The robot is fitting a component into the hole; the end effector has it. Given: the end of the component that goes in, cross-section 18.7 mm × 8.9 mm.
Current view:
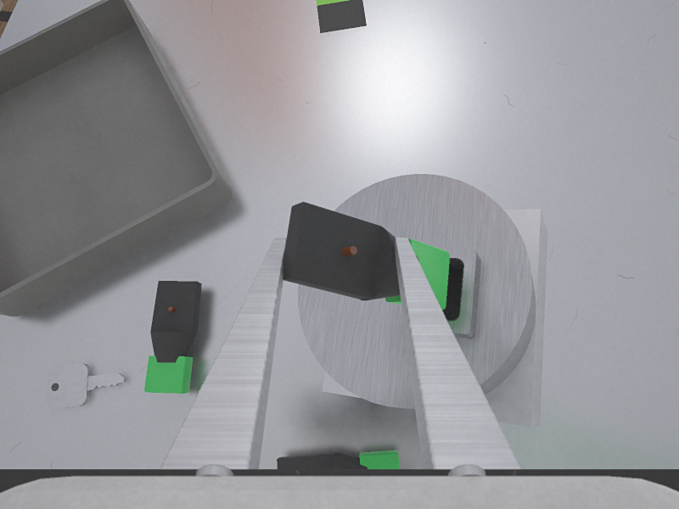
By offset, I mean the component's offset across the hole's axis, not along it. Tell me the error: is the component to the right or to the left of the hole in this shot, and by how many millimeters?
To the right, 1.4 millimeters
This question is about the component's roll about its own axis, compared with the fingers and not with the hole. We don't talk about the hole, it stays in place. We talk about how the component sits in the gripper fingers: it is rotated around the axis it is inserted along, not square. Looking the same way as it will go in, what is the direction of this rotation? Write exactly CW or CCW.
CW
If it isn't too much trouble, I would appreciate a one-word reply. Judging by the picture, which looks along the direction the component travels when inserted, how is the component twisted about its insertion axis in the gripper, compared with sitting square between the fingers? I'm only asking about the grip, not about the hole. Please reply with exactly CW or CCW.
CW
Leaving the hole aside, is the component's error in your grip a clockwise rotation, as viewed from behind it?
Yes
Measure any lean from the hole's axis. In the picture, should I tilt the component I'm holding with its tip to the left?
Yes
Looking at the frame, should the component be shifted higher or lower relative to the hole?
Higher
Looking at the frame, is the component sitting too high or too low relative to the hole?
Too low
